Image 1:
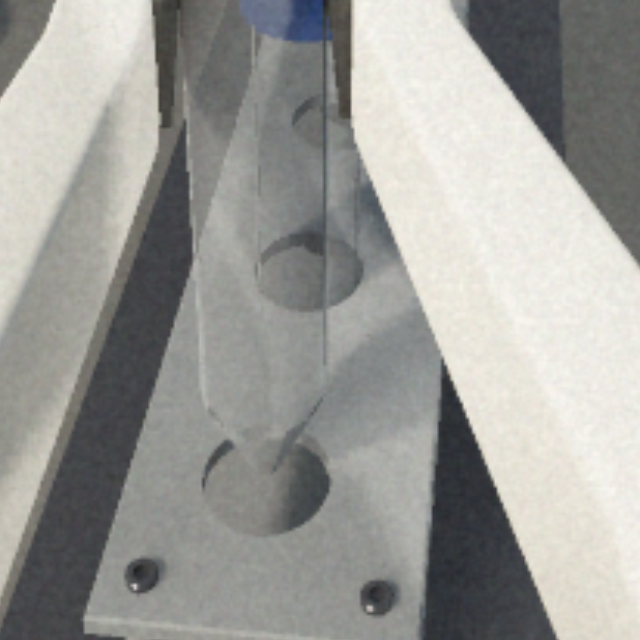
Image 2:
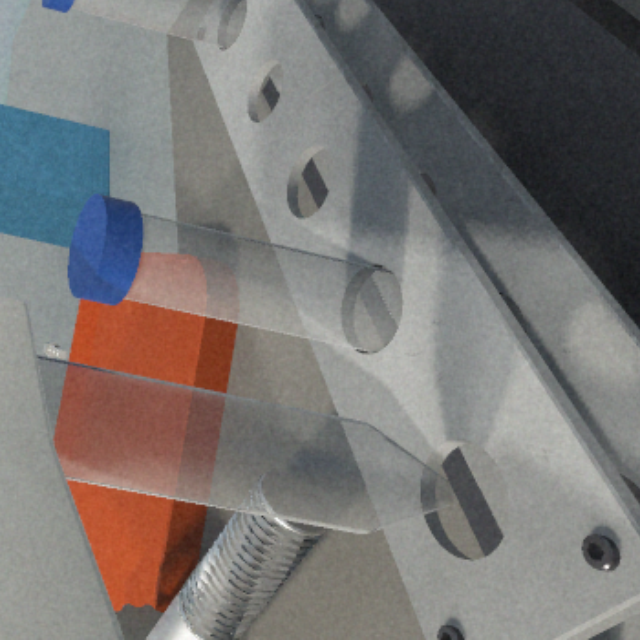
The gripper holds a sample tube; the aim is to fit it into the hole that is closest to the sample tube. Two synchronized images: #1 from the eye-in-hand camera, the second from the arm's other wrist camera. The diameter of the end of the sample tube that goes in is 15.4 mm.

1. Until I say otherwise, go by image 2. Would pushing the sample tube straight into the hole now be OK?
Yes. It's lined up and straight, so guide it straight in.
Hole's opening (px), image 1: (267, 477)
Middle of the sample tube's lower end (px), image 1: (266, 460)
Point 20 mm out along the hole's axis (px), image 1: (264, 364)
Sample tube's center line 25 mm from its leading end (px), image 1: (262, 315)
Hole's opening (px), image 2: (461, 497)
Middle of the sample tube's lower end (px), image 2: (444, 492)
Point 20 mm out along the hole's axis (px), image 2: (337, 473)
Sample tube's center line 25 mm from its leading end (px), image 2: (287, 462)
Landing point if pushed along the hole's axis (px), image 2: (460, 495)
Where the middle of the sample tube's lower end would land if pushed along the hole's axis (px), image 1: (266, 474)
